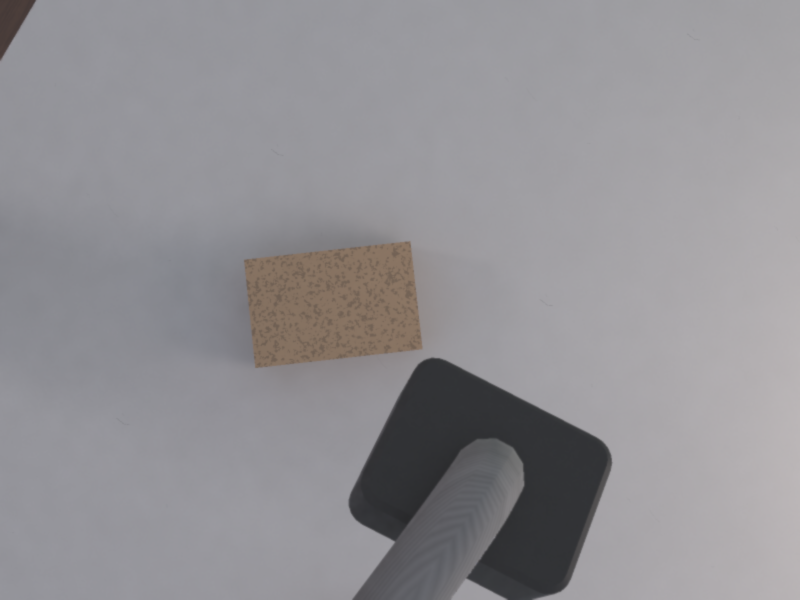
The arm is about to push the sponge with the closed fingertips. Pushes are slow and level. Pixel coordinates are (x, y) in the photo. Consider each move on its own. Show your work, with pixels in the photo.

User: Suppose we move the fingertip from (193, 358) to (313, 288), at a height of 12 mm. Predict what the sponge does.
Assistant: Center of mass: (334, 305)
Looking along the push, its line passes 14 mm left of the center of mass.
Pushing on the left turns it clockwise.
Answer: It slides, and turns clockwise by about 15° (seen from above).

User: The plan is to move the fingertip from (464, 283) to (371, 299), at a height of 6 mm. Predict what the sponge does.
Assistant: Center of mass: (334, 305)
The line of the push goes through the center of mass.
That leaves almost no lever to turn it.
Answer: It slides along with almost no turn.
